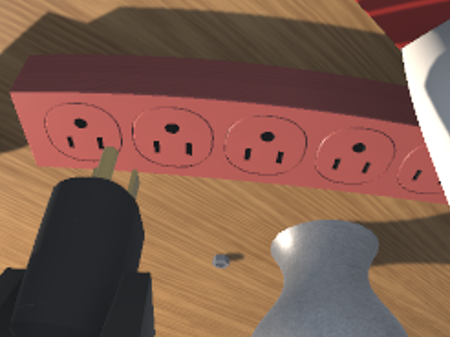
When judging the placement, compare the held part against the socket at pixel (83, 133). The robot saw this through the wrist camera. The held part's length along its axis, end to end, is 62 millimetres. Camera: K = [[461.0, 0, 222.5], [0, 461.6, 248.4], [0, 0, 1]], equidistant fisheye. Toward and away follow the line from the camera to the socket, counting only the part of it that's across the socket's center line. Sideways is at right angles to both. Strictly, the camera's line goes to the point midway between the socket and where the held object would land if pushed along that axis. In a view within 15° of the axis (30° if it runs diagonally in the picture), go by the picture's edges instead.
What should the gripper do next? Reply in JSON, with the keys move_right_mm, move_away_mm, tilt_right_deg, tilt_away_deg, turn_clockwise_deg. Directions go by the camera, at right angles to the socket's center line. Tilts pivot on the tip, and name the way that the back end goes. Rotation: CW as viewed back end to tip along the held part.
{"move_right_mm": -13.6, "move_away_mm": 27.2, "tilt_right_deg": 1, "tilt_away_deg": 1, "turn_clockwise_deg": 3}
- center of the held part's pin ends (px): (114, 163)
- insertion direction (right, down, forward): [0.07, -0.87, 0.50]
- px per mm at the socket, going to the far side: 1.7
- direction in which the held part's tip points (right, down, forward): [0.08, -0.85, 0.52]
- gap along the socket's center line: 31.3 mm
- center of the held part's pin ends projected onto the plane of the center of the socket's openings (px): (133, 96)
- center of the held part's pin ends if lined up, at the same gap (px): (62, 198)
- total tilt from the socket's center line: 2 degrees
